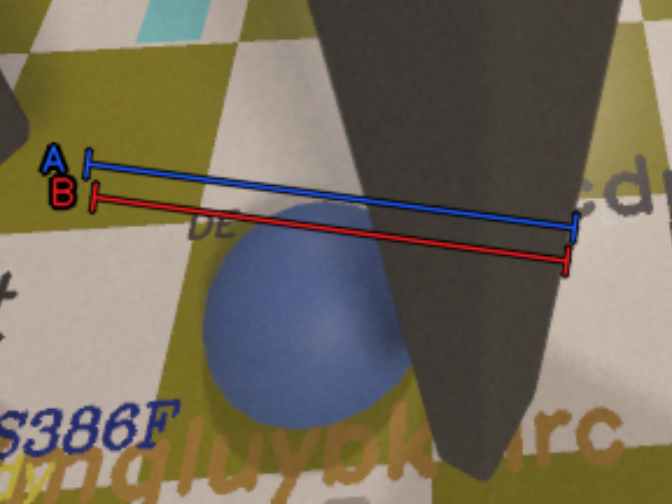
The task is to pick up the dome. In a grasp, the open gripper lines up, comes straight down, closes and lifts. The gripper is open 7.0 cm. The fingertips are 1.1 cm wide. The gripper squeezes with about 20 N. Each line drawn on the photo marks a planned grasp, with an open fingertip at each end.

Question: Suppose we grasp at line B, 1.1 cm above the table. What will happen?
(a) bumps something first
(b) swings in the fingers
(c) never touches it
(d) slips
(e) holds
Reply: d
